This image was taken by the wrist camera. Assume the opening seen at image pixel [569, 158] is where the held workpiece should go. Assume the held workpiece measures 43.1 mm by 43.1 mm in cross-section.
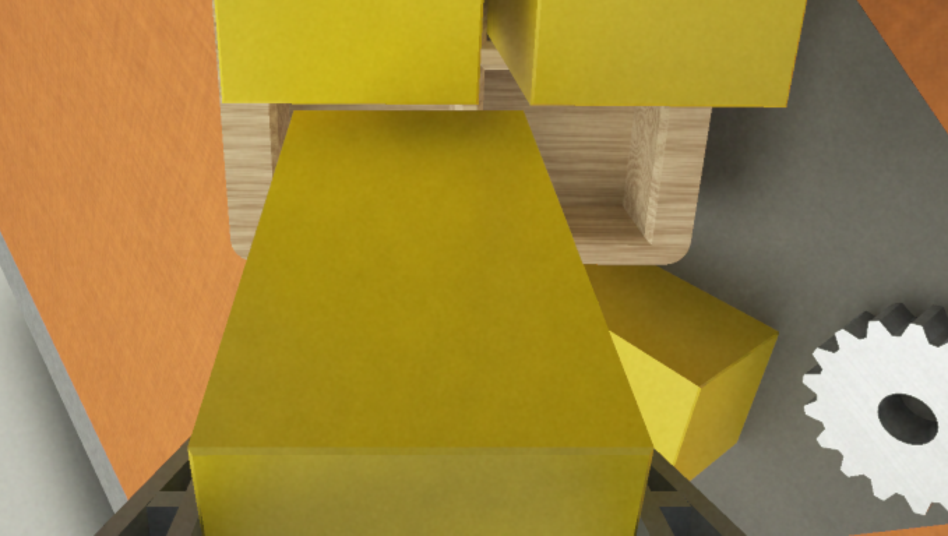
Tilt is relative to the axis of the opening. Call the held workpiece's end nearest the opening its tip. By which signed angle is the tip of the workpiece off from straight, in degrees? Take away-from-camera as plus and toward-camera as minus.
-6°
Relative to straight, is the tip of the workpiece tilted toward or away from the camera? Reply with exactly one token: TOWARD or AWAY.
TOWARD
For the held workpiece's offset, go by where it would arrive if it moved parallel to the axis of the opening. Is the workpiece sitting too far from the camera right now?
No
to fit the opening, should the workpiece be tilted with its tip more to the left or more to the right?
left
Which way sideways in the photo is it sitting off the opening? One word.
left
